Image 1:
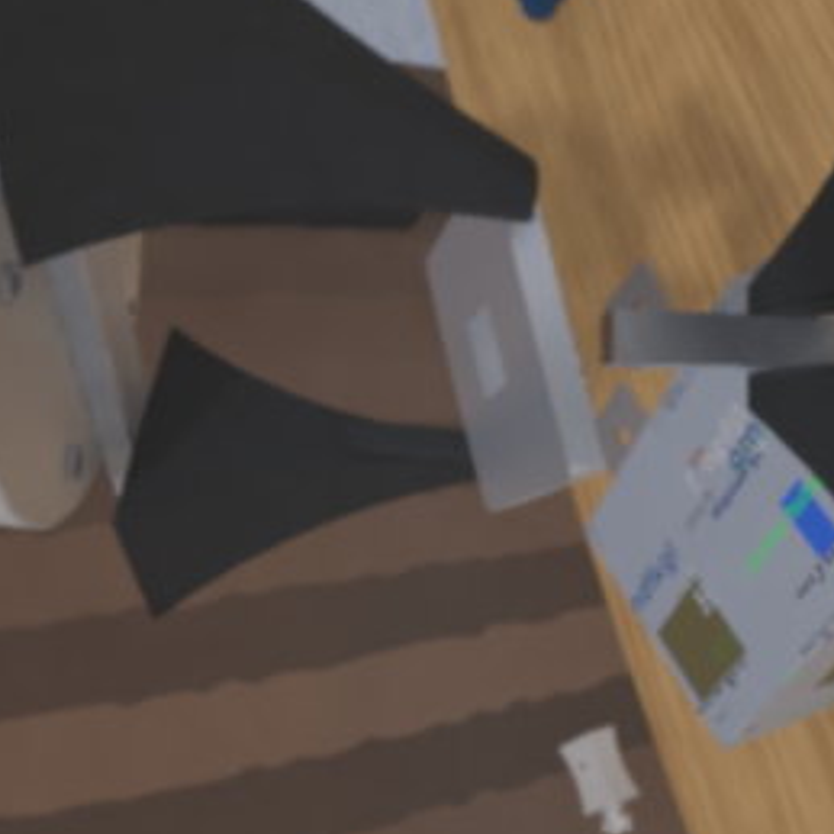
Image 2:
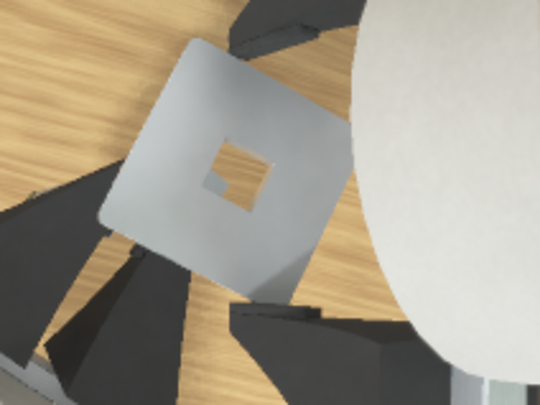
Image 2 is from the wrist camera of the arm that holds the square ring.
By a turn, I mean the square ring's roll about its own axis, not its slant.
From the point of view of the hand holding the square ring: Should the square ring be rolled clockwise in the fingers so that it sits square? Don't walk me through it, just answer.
no

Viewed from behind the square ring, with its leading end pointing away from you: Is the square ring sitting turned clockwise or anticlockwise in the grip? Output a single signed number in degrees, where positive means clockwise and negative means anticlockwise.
+27

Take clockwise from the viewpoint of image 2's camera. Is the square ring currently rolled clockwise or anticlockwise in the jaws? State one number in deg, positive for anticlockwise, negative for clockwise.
-27
